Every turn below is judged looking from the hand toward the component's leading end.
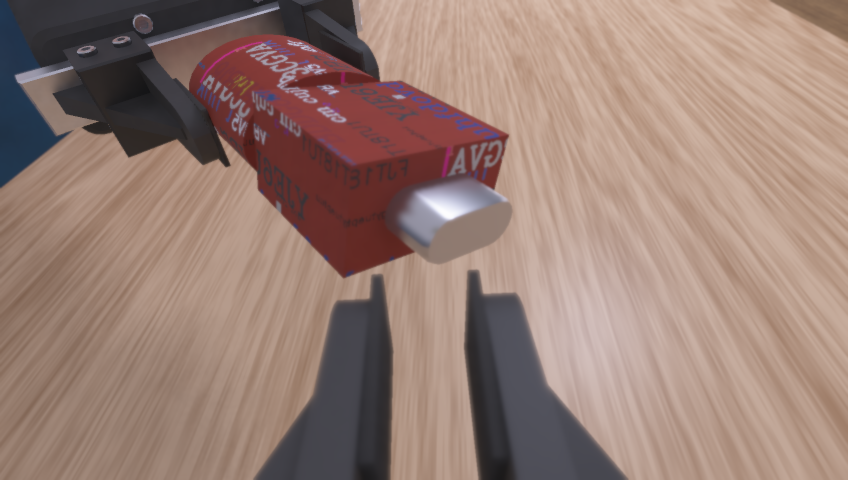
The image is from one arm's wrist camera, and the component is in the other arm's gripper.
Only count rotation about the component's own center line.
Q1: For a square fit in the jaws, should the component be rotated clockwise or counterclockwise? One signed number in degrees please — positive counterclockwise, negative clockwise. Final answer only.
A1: -16
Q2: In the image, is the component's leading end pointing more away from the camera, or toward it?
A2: Toward
